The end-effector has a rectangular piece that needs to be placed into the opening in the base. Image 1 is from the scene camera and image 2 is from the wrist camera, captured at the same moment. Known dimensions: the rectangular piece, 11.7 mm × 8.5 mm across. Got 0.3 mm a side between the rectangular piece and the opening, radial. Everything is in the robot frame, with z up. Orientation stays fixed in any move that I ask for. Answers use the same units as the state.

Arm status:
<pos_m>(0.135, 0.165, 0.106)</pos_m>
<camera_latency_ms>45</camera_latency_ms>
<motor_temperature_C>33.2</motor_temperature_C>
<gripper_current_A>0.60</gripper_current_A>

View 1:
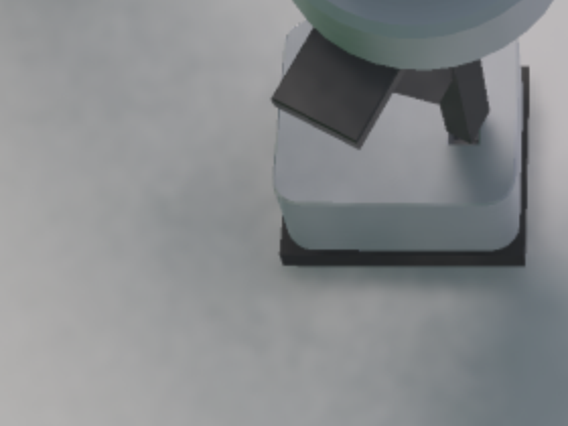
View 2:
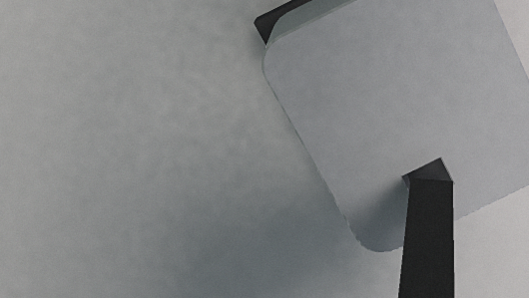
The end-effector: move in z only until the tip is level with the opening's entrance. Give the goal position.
(0.135, 0.165, 0.103)
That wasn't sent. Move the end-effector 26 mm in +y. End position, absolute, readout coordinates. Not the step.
(0.135, 0.191, 0.106)
